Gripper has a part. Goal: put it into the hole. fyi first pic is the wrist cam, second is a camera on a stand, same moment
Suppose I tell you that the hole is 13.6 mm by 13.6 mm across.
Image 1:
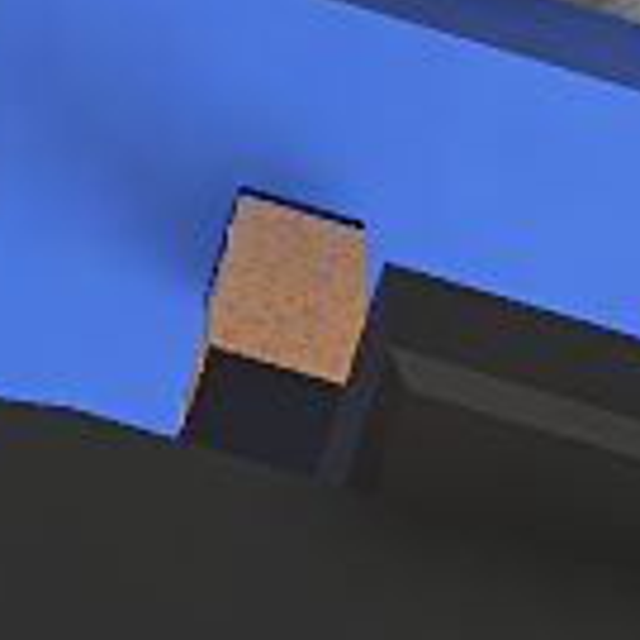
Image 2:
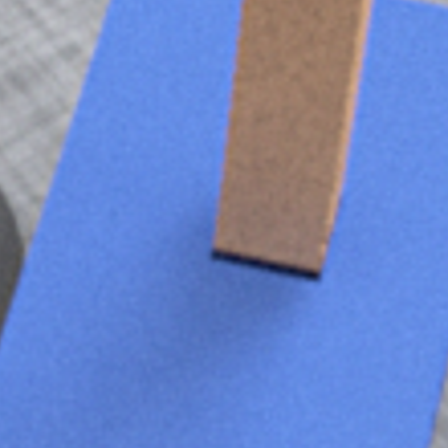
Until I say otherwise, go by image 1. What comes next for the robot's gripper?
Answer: It's lined up and straight, so slide it straight in.
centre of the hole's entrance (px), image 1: [284, 264]
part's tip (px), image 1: [283, 271]
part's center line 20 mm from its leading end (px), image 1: [275, 340]
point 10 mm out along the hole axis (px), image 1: [280, 296]
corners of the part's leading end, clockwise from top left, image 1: [240, 193], [363, 230], [326, 349], [204, 312]
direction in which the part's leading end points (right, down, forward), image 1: [0.02, -0.16, 0.99]
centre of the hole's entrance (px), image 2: [275, 227]
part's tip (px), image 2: [278, 217]
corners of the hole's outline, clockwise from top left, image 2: [233, 173], [341, 196], [319, 283], [209, 258]
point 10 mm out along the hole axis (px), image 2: [282, 176]
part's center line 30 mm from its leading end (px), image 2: [300, 57]
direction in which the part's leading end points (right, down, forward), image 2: [0.00, 0.57, 0.82]
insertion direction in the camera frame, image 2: [0.00, 0.57, 0.82]
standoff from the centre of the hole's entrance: 2.0 mm
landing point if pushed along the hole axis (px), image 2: [276, 227]
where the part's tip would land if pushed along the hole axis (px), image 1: [284, 265]
